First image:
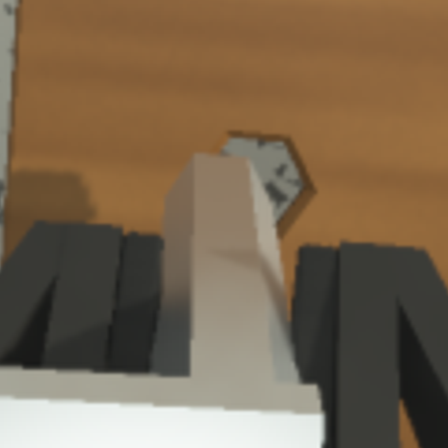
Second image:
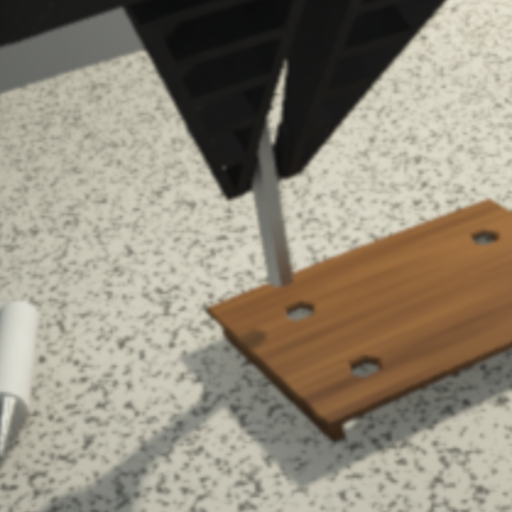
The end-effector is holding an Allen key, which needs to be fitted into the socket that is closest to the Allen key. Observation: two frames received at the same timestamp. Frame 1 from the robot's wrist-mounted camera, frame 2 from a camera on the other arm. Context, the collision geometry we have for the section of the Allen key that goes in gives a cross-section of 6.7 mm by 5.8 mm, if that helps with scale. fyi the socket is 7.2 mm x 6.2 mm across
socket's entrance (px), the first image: (252, 186)
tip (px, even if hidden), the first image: (218, 198)
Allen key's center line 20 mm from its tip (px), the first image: (221, 289)
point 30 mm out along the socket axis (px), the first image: (247, 366)
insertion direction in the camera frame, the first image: [-0.02, -0.27, 0.96]
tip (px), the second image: (282, 282)
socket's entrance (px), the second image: (298, 310)
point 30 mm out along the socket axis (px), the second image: (280, 198)
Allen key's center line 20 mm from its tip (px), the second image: (268, 203)
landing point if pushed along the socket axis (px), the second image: (287, 311)
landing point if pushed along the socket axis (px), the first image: (221, 160)
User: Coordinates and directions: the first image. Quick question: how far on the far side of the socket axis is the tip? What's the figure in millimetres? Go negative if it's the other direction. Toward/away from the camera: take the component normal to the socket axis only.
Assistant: -2
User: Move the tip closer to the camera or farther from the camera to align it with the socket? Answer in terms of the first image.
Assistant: farther
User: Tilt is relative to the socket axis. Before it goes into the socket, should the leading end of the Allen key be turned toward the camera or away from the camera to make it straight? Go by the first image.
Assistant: toward
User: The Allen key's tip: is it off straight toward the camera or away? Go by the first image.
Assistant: Away, by 5°.
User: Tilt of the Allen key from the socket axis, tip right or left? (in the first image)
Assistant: left
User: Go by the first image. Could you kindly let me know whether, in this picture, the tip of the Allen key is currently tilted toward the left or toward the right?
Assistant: The tip is tilted toward the left.
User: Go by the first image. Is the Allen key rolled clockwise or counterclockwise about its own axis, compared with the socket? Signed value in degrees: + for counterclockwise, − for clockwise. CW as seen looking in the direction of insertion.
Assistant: 1
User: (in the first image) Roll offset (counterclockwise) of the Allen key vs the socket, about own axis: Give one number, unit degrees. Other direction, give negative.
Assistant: 1
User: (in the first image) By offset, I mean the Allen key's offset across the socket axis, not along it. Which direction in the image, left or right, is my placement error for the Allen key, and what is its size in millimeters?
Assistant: Left, 2 mm
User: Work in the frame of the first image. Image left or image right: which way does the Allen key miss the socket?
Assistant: Image left
